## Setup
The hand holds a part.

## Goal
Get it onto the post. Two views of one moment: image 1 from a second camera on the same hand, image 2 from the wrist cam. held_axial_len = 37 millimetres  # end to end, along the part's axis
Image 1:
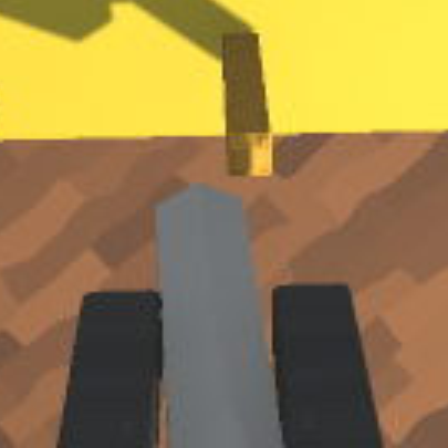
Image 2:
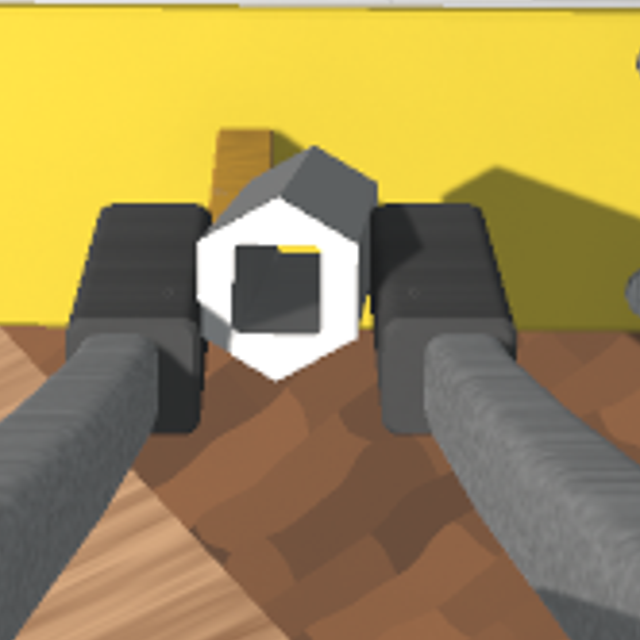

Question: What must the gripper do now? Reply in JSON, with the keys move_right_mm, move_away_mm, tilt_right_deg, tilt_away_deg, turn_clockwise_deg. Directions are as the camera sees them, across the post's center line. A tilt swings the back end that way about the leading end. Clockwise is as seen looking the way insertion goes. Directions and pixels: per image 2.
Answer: {"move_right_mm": -7.1, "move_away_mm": 6.3, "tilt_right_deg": 5, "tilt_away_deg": 12, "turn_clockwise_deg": 1}
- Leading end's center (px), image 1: [199, 221]
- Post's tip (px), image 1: [249, 159]
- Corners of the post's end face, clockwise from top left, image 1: [231, 142], [267, 141], [268, 177], [231, 177]
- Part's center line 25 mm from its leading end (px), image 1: [218, 399]
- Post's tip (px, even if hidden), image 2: [237, 264]
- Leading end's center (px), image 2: [313, 217]
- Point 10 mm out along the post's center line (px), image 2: [235, 304]
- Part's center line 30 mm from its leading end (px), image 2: [285, 273]
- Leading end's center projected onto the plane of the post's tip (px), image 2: [313, 203]
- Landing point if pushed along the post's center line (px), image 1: [199, 203]
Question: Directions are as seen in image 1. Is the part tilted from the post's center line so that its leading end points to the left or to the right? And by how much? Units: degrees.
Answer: Left, 4.7 deg
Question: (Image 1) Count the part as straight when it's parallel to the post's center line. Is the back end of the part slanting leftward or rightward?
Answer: It slants rightward.
